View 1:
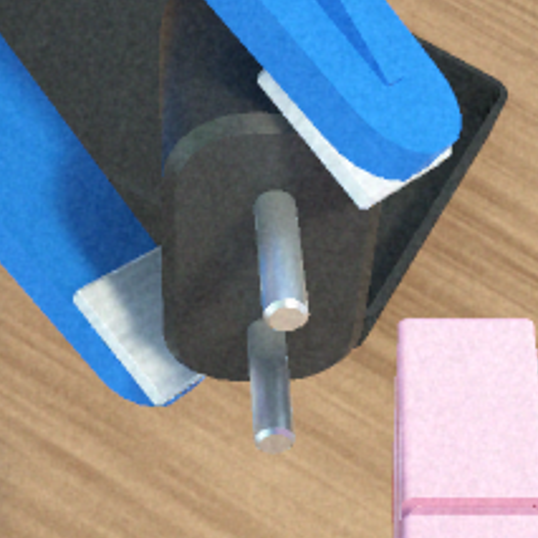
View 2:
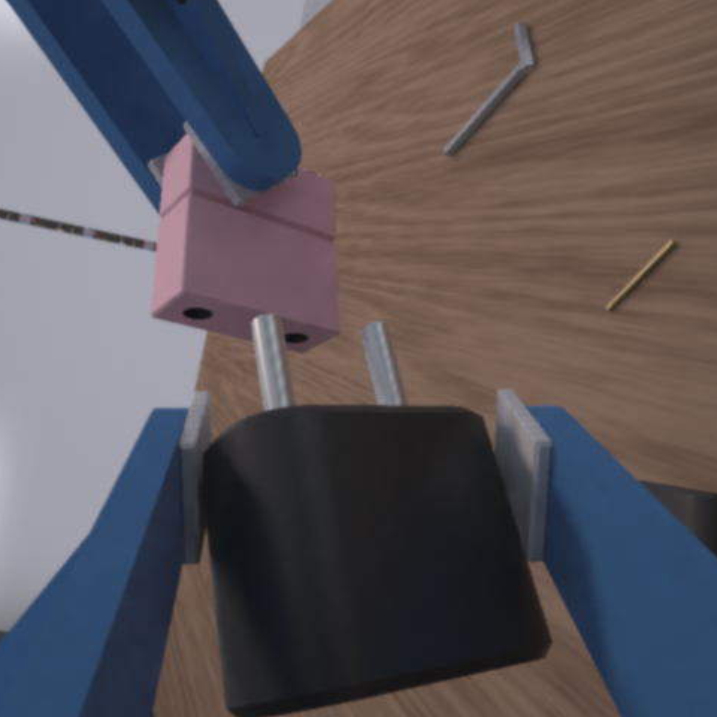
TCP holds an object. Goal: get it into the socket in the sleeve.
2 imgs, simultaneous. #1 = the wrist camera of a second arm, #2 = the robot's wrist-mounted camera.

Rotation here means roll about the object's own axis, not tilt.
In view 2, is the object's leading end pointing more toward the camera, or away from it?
away

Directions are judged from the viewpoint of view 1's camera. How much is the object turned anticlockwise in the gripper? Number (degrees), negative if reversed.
28

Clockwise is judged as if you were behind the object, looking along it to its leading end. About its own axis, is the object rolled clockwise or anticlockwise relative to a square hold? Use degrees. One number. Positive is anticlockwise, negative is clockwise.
-28

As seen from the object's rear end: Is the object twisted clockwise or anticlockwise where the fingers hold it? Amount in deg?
28° clockwise

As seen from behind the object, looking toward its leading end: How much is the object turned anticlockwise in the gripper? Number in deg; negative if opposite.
-28
